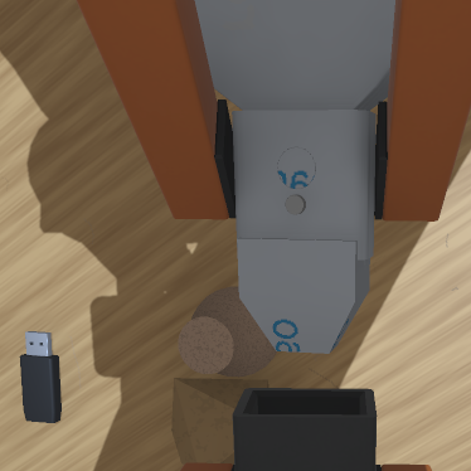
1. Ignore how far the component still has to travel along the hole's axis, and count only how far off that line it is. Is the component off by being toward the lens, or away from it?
Toward the lens, 4.8 mm.
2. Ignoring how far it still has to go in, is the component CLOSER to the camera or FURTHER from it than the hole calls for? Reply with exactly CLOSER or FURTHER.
CLOSER
